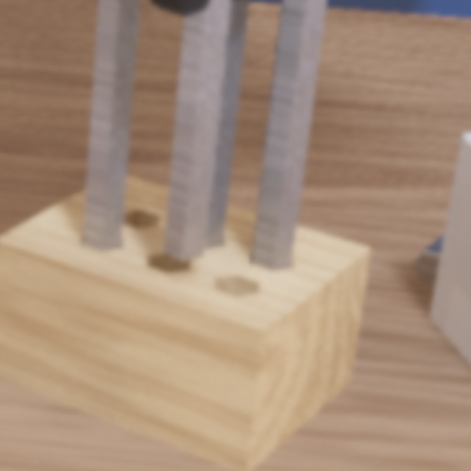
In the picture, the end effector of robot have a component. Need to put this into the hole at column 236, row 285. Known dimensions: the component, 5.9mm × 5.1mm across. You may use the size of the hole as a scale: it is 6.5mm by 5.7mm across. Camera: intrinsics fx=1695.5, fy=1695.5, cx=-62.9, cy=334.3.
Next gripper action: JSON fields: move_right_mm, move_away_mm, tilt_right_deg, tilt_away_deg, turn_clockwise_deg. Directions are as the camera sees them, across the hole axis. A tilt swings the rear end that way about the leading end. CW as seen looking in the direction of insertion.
{"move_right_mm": 7.0, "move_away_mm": -1.3, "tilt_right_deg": 0, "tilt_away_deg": 0, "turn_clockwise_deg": -7}
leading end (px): (184, 252)
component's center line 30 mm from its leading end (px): (206, 24)
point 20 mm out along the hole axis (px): (253, 138)
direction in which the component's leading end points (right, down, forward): [-0.02, 0.88, 0.48]
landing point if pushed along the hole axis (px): (182, 275)
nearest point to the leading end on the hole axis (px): (239, 261)
